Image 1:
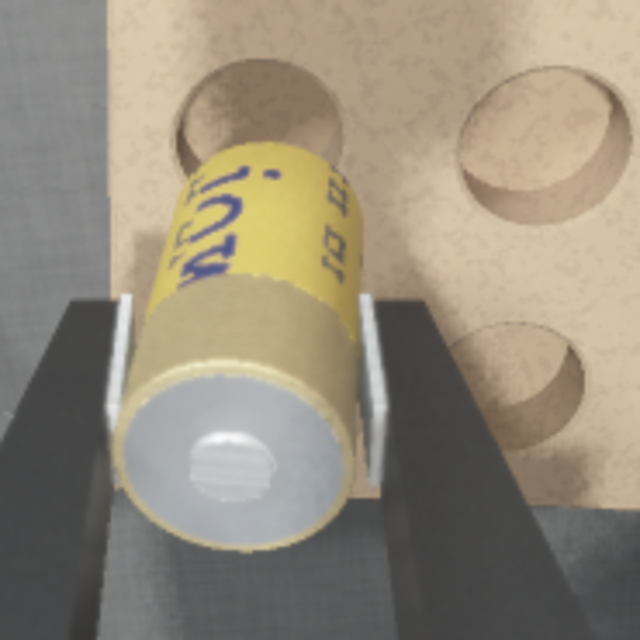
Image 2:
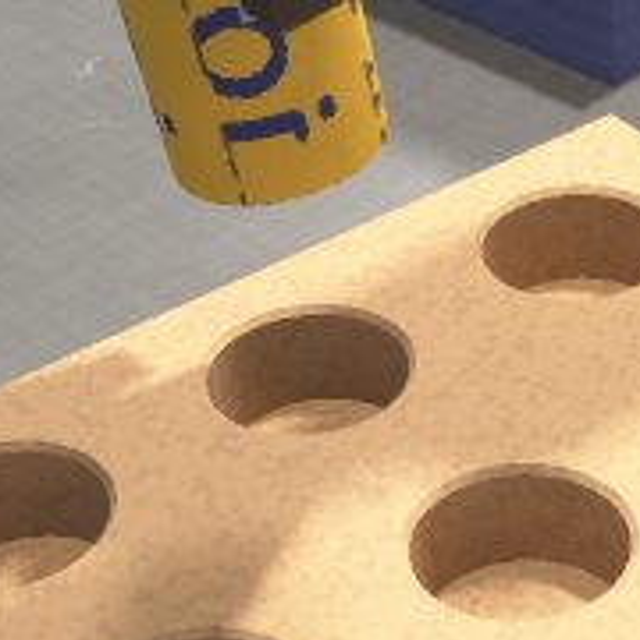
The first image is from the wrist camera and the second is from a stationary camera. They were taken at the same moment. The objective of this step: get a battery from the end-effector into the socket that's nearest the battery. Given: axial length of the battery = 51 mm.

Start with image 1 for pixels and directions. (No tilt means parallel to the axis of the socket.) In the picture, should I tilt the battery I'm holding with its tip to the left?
Yes
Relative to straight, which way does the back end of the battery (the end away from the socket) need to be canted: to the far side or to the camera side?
Camera side
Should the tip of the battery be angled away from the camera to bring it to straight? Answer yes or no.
yes
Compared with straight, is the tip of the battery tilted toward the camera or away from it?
The tip is tilted 4° toward the camera.
